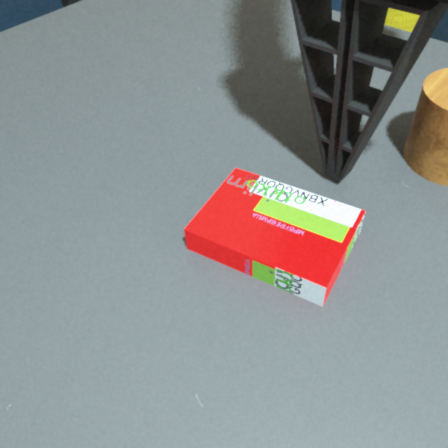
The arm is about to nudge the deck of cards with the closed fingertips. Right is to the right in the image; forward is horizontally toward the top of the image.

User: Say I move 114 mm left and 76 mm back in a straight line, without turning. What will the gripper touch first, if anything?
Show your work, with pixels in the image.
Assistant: Path of the gripper's tip: [337, 172] to [151, 271]
Height above the table: 5 mm to 5 mm
After 33 mm, a finger hits the deck of cards at [305, 191].
Answer: The deck of cards
